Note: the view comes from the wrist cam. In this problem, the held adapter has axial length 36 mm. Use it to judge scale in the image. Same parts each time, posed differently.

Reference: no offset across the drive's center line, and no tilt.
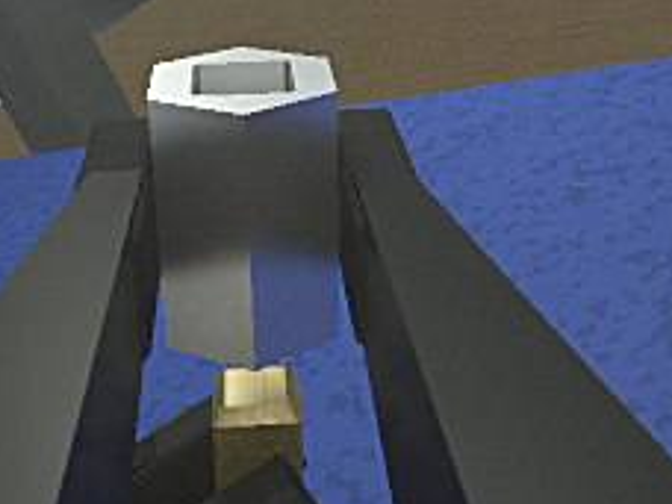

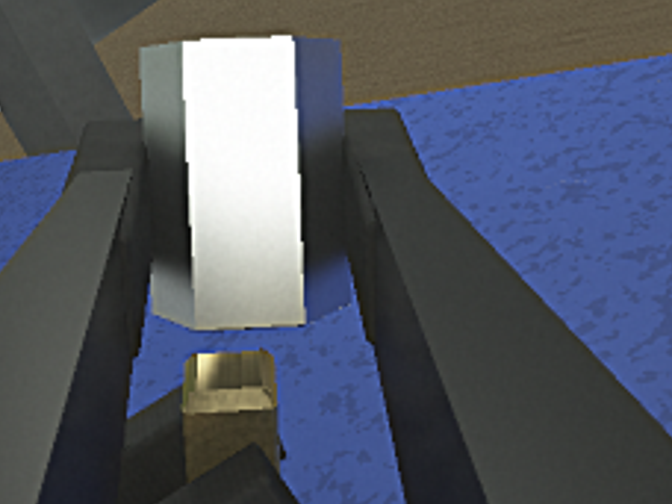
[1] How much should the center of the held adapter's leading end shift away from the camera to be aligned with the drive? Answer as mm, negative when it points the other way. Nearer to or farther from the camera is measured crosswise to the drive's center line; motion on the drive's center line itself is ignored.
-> -0.5

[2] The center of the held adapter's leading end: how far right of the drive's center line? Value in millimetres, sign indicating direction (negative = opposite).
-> 3.5

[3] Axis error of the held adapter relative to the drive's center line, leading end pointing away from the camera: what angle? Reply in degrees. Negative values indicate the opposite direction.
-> -19
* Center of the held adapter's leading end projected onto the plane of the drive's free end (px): [254, 366]
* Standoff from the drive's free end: 8.8 mm
